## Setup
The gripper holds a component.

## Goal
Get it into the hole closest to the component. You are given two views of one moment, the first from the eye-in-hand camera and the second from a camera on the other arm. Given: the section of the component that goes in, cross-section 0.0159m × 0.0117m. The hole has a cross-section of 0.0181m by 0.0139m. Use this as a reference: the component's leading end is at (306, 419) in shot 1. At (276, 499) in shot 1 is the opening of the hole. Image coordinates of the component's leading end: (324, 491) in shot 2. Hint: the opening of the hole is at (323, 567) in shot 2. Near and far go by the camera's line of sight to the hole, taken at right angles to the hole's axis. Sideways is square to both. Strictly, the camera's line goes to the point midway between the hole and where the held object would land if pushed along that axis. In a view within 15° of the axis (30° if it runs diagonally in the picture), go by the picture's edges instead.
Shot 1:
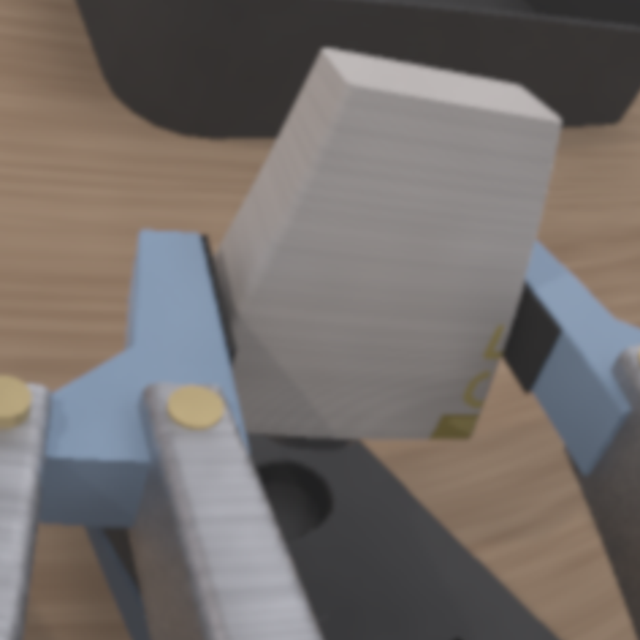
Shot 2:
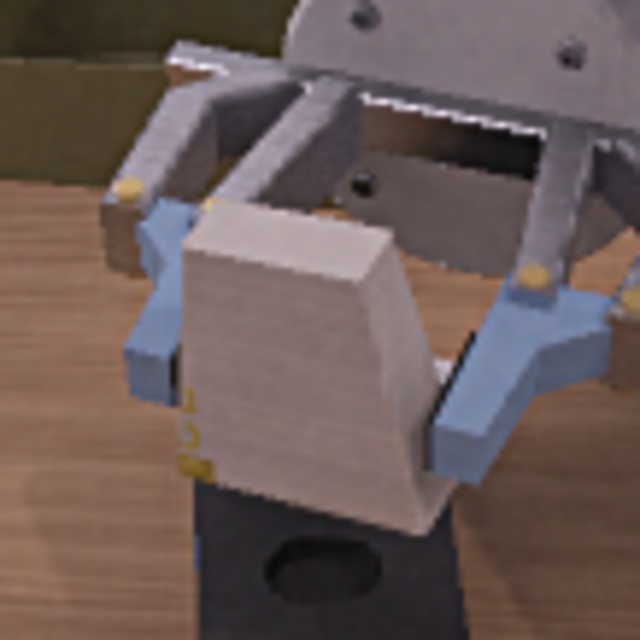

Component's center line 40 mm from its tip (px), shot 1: (421, 154)
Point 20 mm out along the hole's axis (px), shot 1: (317, 410)
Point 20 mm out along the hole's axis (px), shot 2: (318, 480)
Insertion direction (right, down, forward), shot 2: [0.07, 0.66, 0.75]
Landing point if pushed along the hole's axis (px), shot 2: (328, 569)
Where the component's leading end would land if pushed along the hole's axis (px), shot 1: (269, 499)
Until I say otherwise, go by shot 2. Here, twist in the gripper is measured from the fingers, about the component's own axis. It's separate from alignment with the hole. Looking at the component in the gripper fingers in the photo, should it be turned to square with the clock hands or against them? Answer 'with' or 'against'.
against
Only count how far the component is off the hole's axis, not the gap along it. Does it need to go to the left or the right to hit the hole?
left
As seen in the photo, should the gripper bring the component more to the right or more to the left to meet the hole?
It should bring it more to the left.
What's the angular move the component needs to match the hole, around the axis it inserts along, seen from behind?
28.0 degrees counterclockwise
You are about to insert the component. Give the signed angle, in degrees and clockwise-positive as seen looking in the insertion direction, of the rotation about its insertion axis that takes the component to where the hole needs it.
-28.0°
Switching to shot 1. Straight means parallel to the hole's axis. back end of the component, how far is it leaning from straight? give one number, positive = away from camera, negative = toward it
+2.4°
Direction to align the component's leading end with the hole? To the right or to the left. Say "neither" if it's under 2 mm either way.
neither
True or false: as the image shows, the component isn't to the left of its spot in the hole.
False
